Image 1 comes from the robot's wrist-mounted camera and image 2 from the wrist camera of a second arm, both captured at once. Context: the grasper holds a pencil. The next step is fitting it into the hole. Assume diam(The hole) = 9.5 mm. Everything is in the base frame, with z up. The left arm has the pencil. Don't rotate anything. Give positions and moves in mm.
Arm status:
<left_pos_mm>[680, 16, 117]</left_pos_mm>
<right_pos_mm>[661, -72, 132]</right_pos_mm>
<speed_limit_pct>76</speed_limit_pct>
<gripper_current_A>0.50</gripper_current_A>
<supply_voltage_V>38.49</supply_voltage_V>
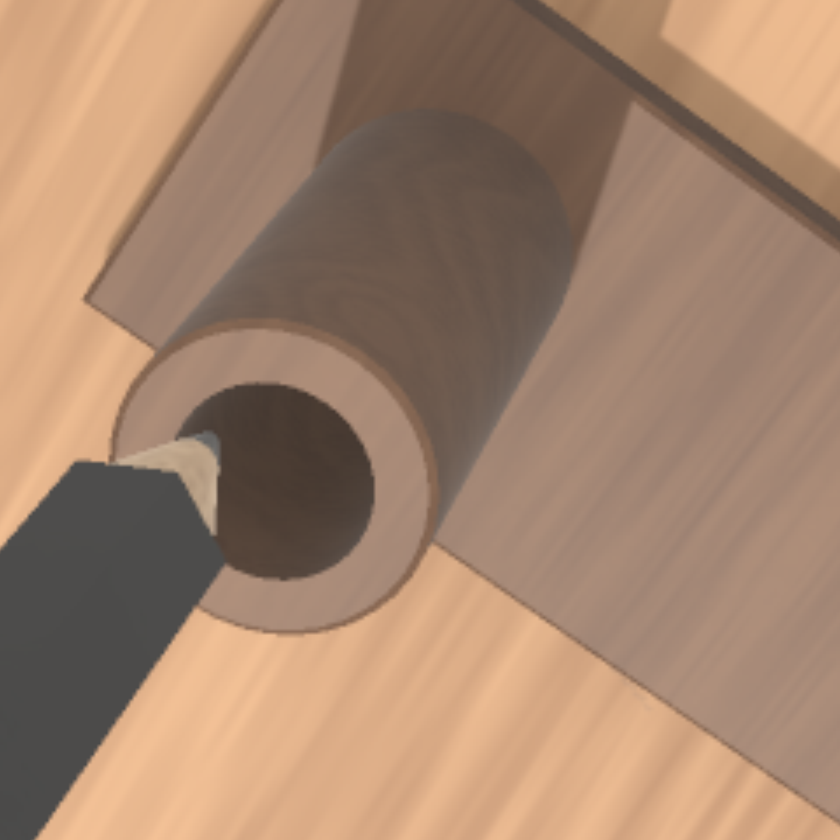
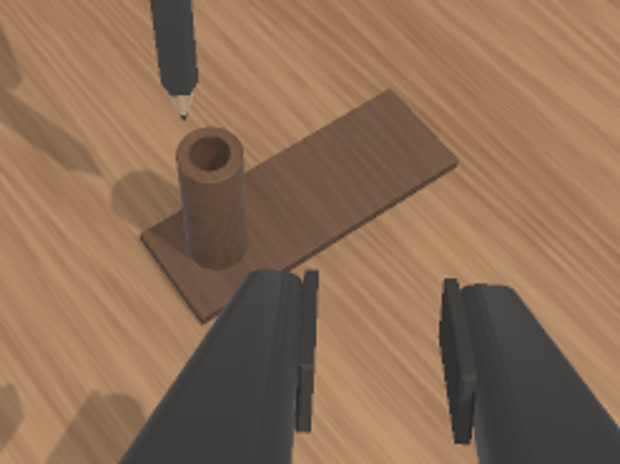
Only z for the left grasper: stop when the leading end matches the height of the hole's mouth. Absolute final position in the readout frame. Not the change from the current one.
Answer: [680, 16, 107]
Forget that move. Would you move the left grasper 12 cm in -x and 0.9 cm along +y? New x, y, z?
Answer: [560, 25, 117]
